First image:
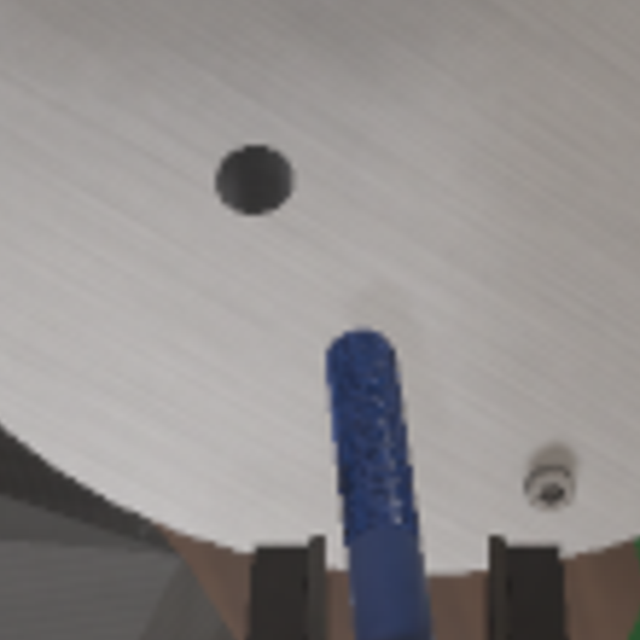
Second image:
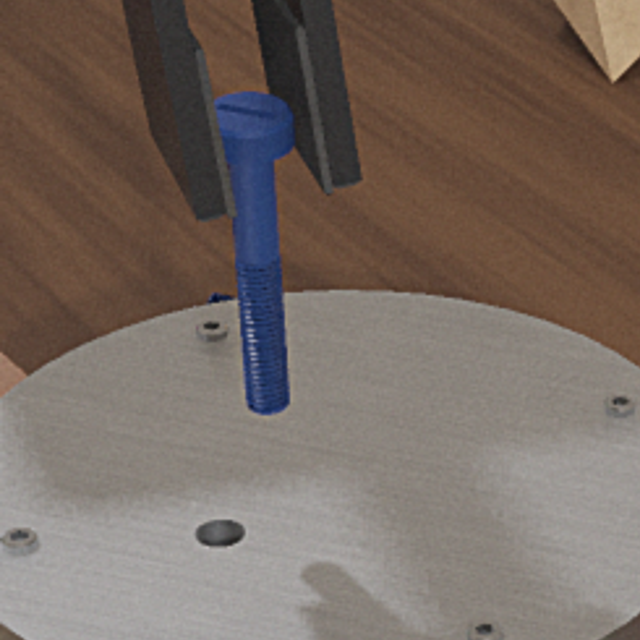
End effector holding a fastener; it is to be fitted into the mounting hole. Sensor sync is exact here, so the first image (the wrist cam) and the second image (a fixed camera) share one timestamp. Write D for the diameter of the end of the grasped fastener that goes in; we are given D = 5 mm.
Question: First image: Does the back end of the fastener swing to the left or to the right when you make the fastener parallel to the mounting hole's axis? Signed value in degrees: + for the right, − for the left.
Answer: +2
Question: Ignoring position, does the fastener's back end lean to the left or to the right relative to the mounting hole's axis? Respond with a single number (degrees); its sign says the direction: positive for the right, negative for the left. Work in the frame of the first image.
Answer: -2
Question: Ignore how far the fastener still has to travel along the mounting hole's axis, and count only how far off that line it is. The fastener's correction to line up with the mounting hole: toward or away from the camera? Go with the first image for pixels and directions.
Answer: Toward
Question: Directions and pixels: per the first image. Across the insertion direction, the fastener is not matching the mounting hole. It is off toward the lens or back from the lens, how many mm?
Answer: Back from the lens, 3.9 mm.
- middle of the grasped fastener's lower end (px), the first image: x=360, y=356
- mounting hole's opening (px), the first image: x=254, y=180
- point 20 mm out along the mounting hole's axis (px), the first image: x=277, y=331
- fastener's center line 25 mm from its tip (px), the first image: x=390, y=607
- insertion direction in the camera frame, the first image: [-0.12, -0.62, 0.77]
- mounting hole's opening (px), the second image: x=220, y=533
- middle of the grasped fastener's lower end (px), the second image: x=268, y=403
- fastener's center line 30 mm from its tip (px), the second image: x=251, y=175
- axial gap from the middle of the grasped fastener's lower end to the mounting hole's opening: 18.7 mm
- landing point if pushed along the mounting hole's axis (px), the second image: x=275, y=539
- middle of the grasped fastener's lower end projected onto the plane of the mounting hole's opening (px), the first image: x=333, y=214
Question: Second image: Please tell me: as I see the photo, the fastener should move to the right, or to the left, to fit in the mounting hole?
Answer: To the left
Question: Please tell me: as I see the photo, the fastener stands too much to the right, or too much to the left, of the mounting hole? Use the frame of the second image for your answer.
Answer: Too much to the right
